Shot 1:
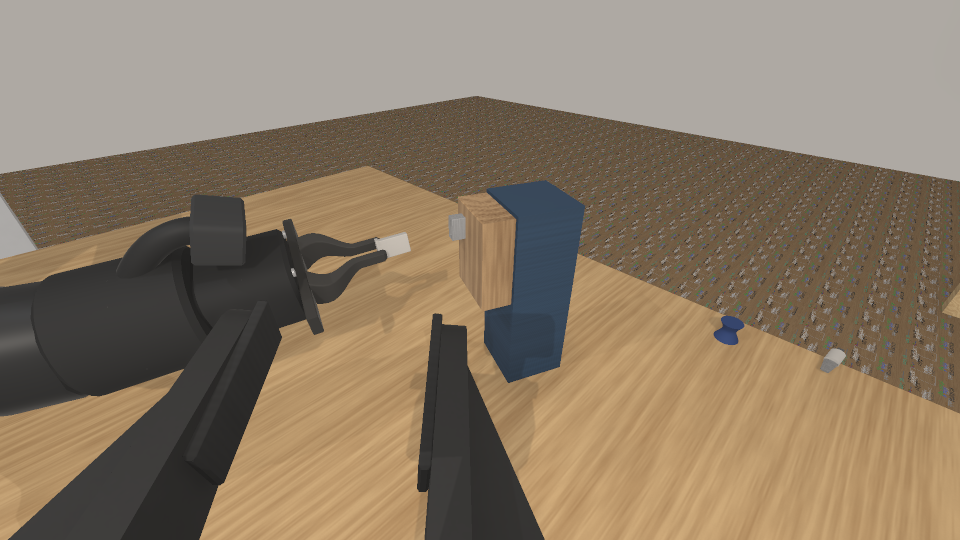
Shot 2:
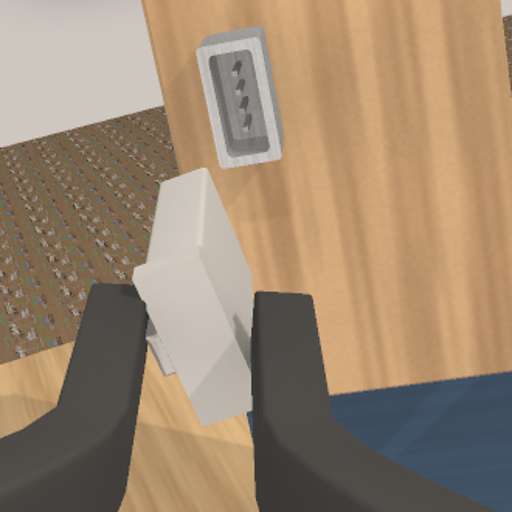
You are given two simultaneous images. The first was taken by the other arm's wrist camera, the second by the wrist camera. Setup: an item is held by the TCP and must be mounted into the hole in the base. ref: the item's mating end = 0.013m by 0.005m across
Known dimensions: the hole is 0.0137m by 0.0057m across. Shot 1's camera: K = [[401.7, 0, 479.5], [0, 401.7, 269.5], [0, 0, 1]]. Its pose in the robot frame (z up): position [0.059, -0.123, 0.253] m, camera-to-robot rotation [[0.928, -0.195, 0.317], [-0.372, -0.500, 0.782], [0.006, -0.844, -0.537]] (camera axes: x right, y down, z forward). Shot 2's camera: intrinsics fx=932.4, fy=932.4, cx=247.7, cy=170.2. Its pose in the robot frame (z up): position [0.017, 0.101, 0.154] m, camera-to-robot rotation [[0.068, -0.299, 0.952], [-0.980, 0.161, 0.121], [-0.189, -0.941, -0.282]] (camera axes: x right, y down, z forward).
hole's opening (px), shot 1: (450, 228)
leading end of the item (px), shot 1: (408, 241)
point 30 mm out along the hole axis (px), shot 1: (407, 235)
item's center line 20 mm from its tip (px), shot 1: (379, 249)
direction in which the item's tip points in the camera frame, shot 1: [0.90, -0.30, 0.33]
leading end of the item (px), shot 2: (207, 230)
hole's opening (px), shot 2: (239, 104)
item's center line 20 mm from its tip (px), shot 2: (201, 336)
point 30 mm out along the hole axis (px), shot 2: (215, 175)
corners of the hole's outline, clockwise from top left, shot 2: (207, 56), (250, 48), (270, 151), (228, 158)
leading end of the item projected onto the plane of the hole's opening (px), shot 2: (232, 148)
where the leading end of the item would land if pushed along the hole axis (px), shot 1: (449, 234)
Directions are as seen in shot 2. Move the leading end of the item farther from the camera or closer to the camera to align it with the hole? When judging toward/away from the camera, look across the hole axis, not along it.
closer
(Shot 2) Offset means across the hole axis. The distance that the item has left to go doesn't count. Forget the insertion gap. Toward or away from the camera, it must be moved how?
Toward the camera
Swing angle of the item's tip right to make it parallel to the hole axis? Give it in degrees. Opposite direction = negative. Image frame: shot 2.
6
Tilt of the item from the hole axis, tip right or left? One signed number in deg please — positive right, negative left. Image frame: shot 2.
-6
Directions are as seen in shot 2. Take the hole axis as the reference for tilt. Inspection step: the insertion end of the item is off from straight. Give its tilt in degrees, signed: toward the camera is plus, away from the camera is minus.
2°
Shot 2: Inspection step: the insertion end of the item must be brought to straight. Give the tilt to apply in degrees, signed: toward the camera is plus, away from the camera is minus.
-2°
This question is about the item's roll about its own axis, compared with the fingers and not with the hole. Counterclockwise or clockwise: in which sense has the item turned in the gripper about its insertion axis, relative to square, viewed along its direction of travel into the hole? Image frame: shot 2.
Counterclockwise
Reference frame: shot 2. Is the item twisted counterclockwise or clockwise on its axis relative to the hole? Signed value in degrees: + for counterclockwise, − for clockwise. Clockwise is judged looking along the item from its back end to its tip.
10
